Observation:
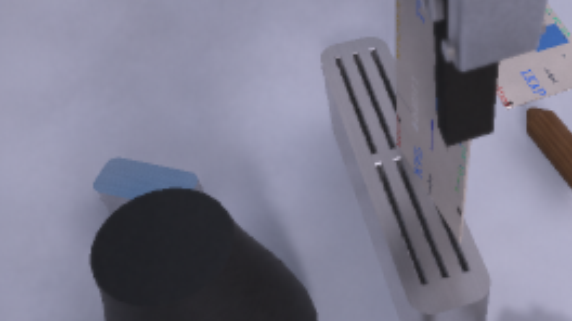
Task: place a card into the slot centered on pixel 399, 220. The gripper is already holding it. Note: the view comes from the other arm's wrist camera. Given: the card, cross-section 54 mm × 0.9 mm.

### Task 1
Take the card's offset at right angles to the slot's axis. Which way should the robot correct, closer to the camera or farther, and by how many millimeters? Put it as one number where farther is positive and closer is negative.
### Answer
-10.1 mm
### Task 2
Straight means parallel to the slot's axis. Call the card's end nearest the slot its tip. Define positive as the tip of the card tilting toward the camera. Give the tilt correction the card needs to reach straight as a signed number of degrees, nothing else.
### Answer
-7
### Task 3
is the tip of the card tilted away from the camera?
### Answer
no
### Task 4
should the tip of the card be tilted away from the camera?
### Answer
yes
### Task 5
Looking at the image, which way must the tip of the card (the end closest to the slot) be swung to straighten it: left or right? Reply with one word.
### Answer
right
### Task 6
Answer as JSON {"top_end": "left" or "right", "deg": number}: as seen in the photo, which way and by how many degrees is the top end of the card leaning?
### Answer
{"top_end": "right", "deg": 3}
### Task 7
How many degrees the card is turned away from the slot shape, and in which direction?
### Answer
6° counterclockwise
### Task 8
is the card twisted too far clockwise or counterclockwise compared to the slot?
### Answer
counterclockwise
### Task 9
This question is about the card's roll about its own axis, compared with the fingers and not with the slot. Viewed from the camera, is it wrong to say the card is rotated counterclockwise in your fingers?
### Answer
No
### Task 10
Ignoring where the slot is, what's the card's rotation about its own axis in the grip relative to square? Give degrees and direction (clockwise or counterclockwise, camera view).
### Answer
5° counterclockwise
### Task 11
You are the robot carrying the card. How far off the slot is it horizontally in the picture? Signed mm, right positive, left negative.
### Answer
+10.4 mm
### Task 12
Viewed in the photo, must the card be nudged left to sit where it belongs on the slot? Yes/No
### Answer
Yes
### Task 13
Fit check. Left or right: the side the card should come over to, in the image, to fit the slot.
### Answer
Left
